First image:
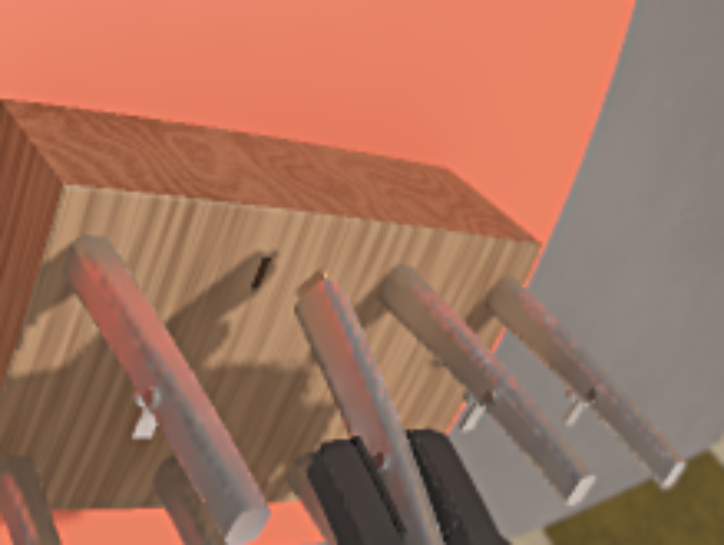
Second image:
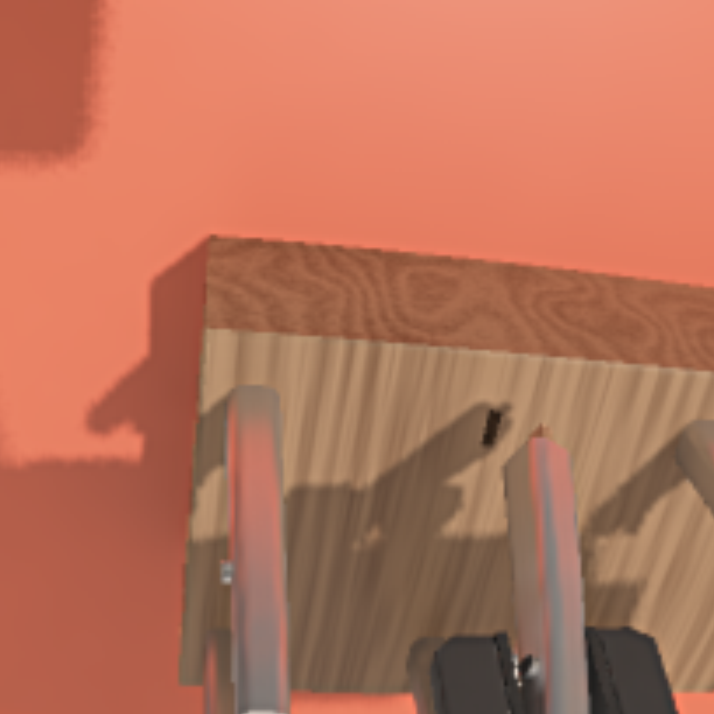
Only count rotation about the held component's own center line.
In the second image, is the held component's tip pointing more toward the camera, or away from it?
Away
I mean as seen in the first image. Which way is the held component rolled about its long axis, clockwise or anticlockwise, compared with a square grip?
Clockwise
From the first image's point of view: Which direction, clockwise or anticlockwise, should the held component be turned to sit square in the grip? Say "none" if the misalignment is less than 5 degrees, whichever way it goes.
Anticlockwise
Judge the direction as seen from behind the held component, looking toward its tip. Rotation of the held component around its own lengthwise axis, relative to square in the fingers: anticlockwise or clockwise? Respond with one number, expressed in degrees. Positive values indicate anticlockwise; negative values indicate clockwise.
-28
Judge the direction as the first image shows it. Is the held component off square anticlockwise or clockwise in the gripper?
Clockwise
